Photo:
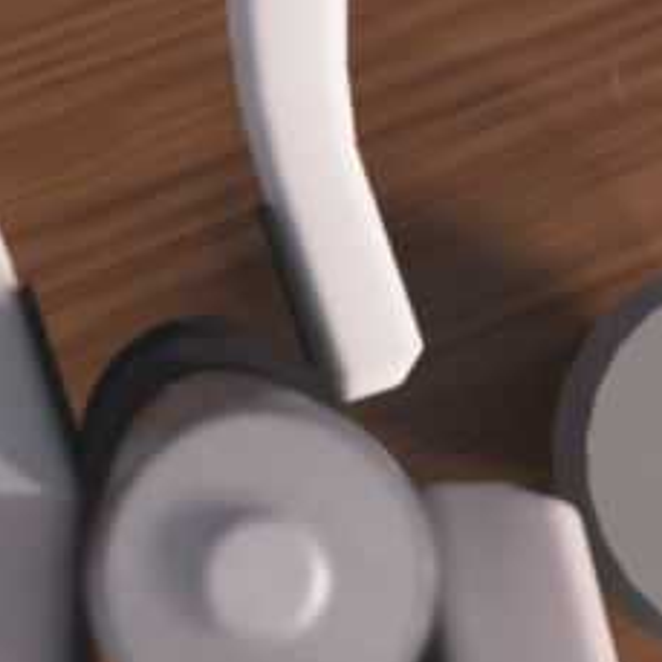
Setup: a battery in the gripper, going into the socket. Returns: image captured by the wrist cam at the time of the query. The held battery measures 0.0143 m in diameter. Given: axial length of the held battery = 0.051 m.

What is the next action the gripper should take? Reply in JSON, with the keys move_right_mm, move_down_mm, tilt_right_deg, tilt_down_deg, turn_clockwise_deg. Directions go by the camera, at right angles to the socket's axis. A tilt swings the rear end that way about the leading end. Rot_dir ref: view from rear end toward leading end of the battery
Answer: {"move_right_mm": 0.0, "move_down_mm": 0.0, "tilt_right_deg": 0, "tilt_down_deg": 0, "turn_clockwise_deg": 0}
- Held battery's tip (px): [223, 480]
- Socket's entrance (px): [223, 480]
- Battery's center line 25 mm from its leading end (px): [238, 516]
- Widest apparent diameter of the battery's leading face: 225 px
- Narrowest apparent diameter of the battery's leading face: 216 px
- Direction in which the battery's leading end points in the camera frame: [-0.01, 0.18, 0.98]
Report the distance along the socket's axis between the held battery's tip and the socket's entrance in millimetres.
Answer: Unclear from nearly end-on: about 0 to 11 mm. A side view would settle it.
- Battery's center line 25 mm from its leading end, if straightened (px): [238, 516]
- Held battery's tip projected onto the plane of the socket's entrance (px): [223, 480]
